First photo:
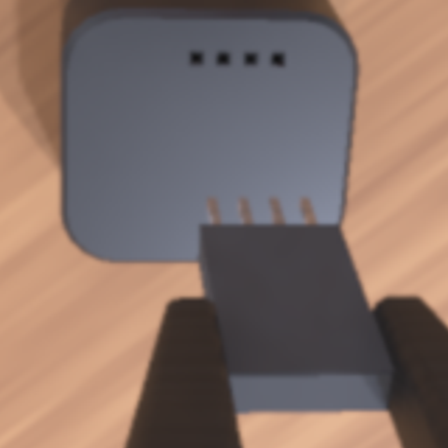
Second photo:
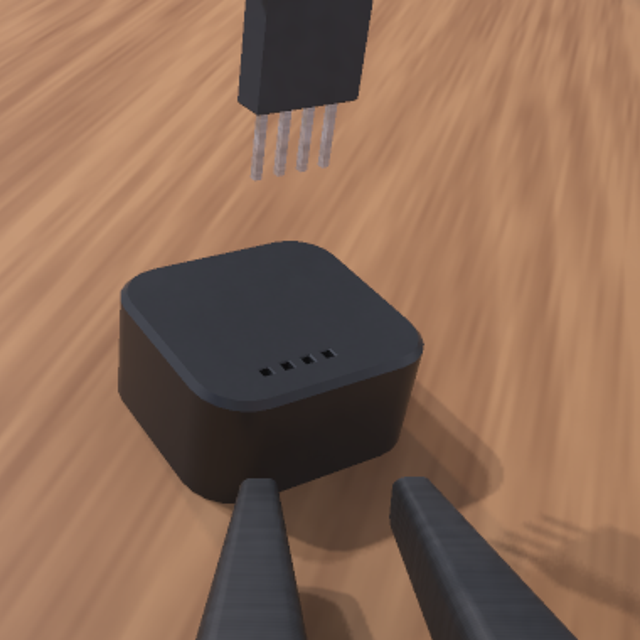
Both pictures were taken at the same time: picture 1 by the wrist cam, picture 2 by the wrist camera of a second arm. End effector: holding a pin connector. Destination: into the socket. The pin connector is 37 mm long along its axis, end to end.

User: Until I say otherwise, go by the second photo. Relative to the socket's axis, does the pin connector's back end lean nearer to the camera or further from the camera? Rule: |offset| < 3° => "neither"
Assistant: neither

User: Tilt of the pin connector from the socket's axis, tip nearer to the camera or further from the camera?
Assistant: nearer

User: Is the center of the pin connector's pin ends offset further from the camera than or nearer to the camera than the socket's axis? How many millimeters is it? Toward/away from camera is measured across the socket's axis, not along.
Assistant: 6.5 mm further

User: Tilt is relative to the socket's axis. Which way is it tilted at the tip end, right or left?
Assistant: right

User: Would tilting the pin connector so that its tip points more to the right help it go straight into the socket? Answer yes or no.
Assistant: no
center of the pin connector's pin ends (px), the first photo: (257, 201)
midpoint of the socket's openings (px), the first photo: (237, 58)
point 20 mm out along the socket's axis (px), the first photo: (256, 116)
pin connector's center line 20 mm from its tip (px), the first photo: (282, 293)
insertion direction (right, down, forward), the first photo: [-0.06, -0.42, 0.91]
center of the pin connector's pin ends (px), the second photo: (290, 172)
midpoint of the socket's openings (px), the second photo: (297, 361)
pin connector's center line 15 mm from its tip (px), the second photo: (303, 55)
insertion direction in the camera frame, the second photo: [-0.10, 0.76, 0.64]
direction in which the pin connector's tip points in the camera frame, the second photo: [-0.08, 0.79, 0.61]
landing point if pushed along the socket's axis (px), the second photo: (266, 329)
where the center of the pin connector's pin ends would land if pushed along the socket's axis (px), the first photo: (233, 119)
